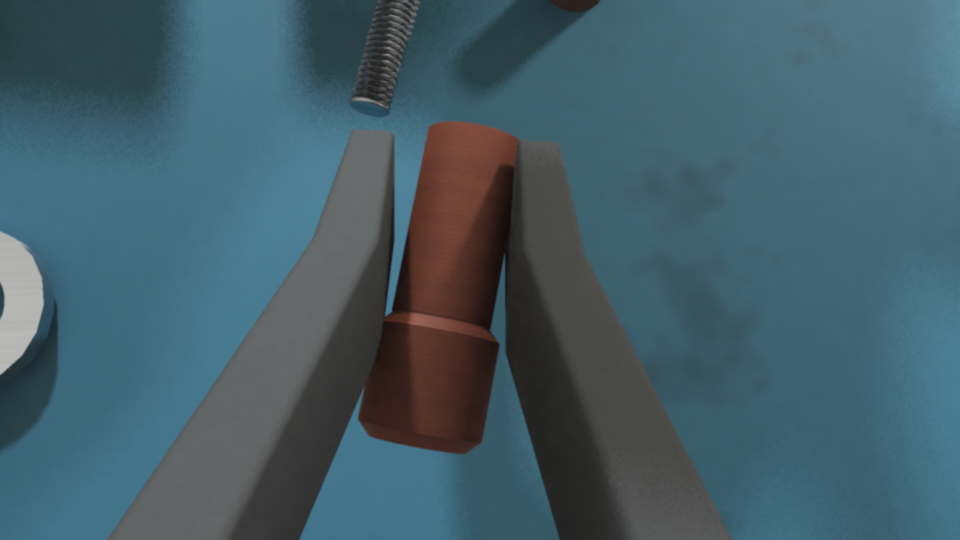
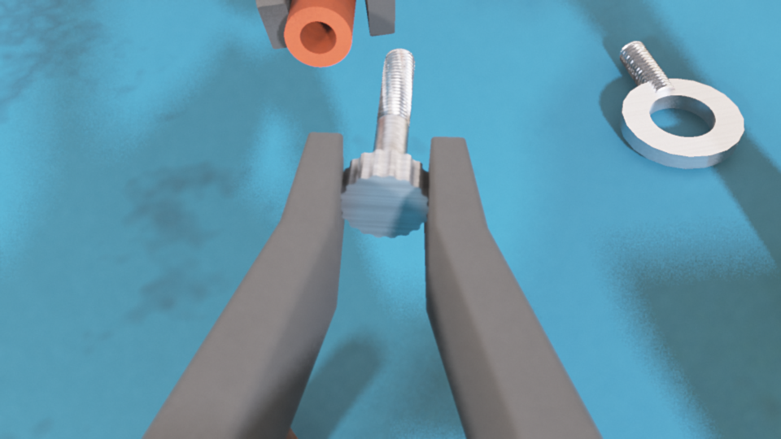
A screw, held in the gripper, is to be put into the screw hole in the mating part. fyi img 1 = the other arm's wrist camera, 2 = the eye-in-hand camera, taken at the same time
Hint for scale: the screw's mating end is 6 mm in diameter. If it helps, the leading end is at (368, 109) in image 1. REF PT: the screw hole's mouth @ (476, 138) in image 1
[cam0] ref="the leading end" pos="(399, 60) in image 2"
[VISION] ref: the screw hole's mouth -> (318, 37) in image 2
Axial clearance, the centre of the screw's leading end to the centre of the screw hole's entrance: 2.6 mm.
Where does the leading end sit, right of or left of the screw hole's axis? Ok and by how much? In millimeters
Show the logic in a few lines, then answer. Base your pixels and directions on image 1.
Leading end at (368, 109), screw hole at (476, 138)
Gap along the axis ≈ 2.6 mm
Pushed straight in, it lands at (364, 127)
Its miss has a component of 111.3 px left
Scale that way ≈ 7.36 px/mm
Offset = 111.3 / 7.36 = 15.1 mm
=> left, 15.1 mm
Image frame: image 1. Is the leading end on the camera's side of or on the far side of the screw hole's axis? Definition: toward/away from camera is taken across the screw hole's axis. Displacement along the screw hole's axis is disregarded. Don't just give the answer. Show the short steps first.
Image 1: leading end at (368, 109), screw hole at (476, 138)
Image 2: leading end at (399, 60), screw hole at (318, 37)
Let g be the gap along the axis, d the offset away from image 1's camera, and s the offset to the right in image 1
s ≈ -15.1 mm
In image 1 it looks 1.2 mm out along the axis: 0.96 g - 0.28 d - 0.02 s = 1.2
In image 2 it looks 1.2 mm out along the axis: 0.51 g + 0.8 d + 0.32 s = 1.2
Solving: g = 2.6 mm, d = 5.9 mm
=> far side
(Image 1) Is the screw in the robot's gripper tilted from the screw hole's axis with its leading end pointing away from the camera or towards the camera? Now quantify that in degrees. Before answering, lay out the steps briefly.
Leading end at (368, 109)
10 mm back along its center line: (387, 44)
If it were straight, that would be at (382, 42)
The difference has a component of 1.2 px away from the camera
At about 2.63 px/mm, that's 1.2 / 2.63 = 0.5 mm
Its rear end leans asin(0.5 / 10) = 3° that way, so its leading end points towards the camera
=> towards, 3°
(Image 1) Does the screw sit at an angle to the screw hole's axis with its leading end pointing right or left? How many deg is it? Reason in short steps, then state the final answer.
Leading end at (368, 109)
10 mm back along its center line: (387, 44)
If it were straight, that would be at (382, 42)
The difference has a component of 4.4 px right
At about 7.15 px/mm, that's 4.4 / 7.15 = 0.6 mm
Its rear end leans asin(0.6 / 10) = 3° that way, so its leading end points left
=> left, 3°
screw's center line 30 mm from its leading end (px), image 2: (388, 166)
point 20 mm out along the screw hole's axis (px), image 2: (307, 96)
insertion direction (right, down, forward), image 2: [0.02, -0.69, 0.73]
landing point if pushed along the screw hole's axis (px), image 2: (399, 53)
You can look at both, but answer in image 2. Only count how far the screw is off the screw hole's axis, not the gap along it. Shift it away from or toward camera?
Toward
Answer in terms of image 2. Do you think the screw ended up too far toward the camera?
No
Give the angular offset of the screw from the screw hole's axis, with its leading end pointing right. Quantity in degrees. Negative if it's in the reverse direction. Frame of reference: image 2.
+3
